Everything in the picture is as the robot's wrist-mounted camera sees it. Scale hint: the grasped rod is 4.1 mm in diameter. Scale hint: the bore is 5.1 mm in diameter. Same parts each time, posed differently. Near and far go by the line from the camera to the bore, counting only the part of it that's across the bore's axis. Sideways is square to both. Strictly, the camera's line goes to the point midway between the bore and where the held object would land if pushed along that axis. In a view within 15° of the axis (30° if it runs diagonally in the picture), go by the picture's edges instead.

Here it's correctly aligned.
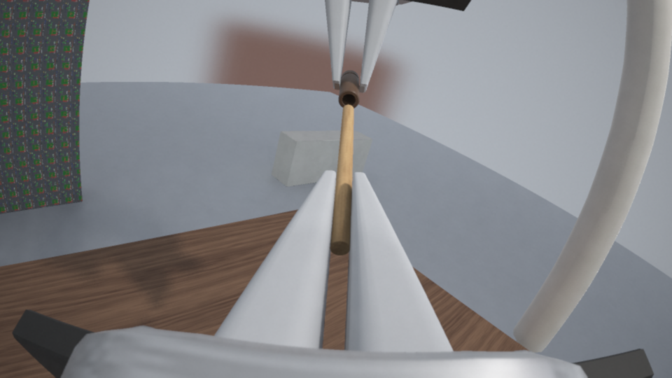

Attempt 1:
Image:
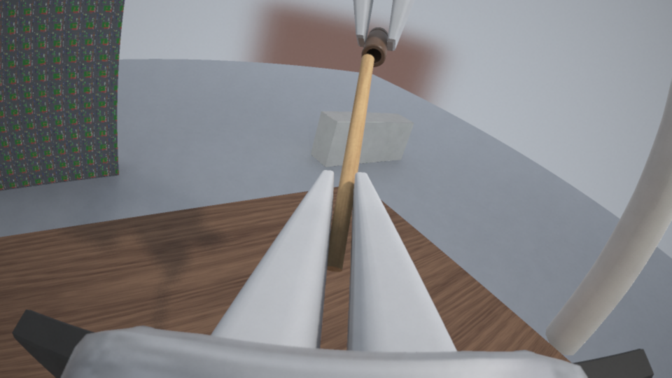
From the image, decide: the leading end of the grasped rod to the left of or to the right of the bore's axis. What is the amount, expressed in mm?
left, 1.5 mm
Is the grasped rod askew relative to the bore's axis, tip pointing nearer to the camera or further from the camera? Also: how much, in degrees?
nearer, 21.4°
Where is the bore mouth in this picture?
(373, 56)
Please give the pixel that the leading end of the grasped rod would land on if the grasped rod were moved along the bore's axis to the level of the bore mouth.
(368, 56)
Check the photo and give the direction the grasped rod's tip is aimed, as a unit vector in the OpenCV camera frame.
[0.16, -0.86, 0.48]

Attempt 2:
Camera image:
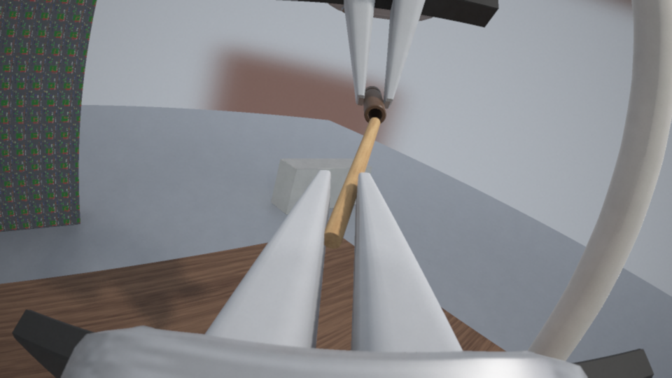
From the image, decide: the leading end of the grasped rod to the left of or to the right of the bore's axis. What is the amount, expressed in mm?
left, 0.6 mm
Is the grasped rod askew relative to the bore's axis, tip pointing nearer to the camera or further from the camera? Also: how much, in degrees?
further, 2.3°
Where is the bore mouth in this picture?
(375, 115)
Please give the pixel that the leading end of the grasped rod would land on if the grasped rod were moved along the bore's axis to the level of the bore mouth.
(374, 120)
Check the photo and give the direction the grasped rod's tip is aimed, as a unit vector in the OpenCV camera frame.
[0.22, -0.50, 0.84]

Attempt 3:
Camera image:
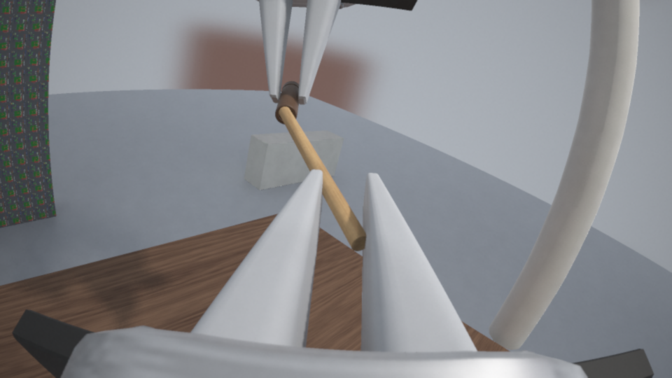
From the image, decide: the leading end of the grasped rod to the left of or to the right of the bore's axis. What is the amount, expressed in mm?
left, 0.8 mm
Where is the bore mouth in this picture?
(285, 115)
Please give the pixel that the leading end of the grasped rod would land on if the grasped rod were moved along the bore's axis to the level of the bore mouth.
(285, 108)
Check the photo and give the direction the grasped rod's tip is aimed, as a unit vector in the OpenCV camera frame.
[-0.34, -0.56, 0.76]

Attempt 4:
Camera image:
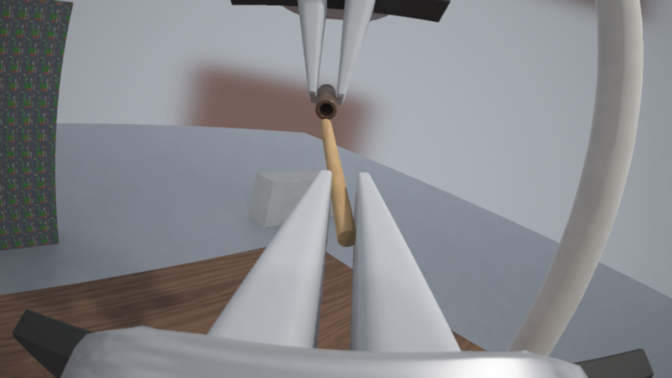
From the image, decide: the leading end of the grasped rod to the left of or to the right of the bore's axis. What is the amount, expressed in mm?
left, 0.1 mm
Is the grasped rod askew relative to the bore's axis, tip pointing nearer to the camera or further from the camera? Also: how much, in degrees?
further, 0.1°
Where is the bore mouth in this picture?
(326, 109)
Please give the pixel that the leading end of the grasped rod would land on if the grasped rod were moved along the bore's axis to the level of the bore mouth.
(325, 121)
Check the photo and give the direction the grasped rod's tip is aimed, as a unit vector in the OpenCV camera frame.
[-0.09, -0.49, 0.87]

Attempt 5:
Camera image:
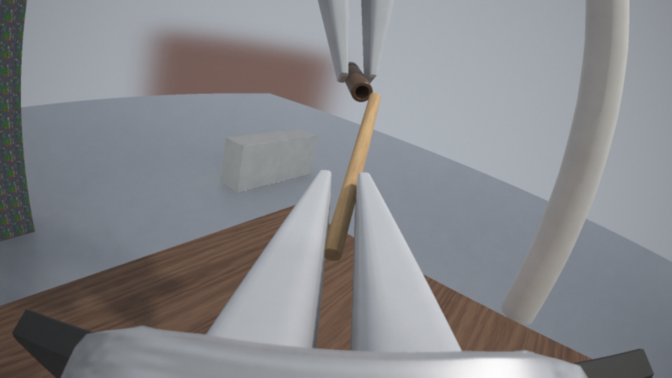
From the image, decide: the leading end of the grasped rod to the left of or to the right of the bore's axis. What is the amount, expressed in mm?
right, 2.9 mm
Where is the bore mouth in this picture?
(362, 92)
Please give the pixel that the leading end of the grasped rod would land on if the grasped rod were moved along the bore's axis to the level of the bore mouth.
(371, 91)
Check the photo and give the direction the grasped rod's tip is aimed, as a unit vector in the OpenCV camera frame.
[0.21, -0.66, 0.72]
